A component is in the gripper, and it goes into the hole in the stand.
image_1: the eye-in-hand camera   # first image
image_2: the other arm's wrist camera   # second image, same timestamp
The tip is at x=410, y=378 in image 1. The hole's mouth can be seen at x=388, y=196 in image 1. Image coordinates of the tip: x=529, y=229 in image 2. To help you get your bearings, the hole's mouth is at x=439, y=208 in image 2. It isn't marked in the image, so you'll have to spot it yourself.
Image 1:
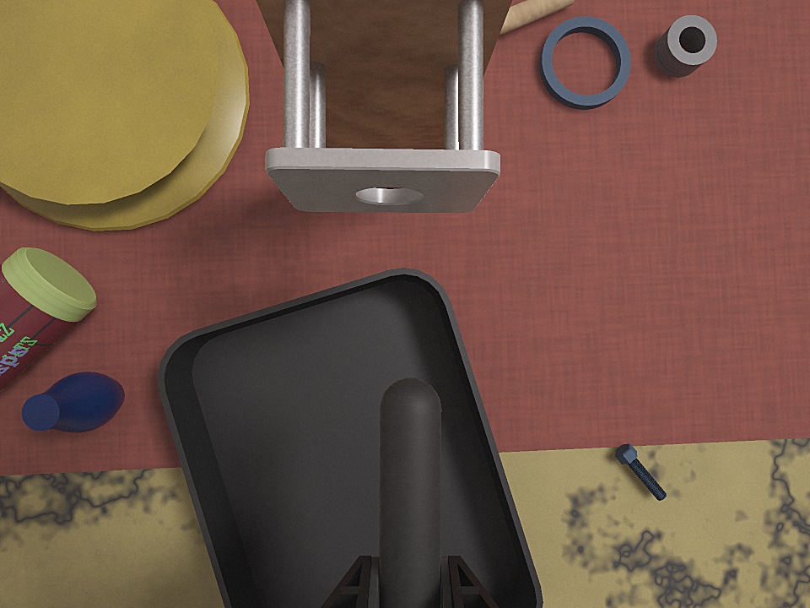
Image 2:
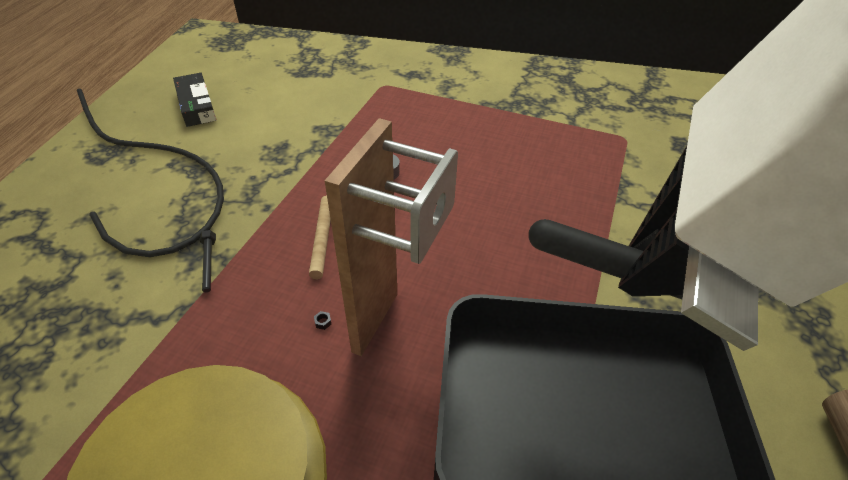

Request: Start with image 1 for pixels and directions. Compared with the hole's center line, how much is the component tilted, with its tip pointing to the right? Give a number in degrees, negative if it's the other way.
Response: 0
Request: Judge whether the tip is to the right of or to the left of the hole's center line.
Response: Right
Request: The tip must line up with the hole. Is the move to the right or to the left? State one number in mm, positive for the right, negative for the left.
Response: -4.9
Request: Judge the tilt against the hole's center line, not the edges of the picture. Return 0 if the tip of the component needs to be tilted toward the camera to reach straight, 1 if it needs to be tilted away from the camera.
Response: 1
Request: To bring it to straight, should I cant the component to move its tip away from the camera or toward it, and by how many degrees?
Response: Tip away from the camera, 3°
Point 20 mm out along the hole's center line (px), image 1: x=388, y=284
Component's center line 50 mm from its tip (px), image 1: x=409, y=595
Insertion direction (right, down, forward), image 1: [0.00, -1.00, 0.03]
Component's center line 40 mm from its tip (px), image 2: x=619, y=260
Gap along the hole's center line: 41.2 mm
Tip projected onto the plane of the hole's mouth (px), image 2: x=443, y=204
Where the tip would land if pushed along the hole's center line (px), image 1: x=410, y=198
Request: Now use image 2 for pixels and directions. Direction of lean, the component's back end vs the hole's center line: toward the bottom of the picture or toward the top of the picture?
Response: Down
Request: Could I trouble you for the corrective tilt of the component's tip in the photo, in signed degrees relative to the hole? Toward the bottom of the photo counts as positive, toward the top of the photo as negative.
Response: +2°
